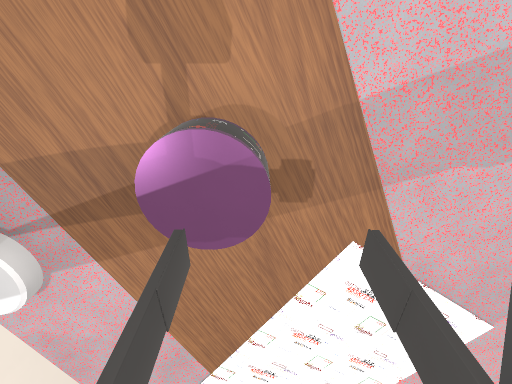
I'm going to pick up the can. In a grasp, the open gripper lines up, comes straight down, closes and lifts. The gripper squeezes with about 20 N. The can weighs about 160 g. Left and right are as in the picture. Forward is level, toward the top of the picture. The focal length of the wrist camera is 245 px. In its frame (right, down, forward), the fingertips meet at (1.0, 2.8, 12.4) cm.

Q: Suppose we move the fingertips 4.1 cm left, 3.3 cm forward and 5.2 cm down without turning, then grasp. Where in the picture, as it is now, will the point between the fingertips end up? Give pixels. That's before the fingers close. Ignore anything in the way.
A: (207, 152)

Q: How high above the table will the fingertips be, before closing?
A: 2.1 cm

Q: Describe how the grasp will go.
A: It's held firmly, and lifts cleanly.
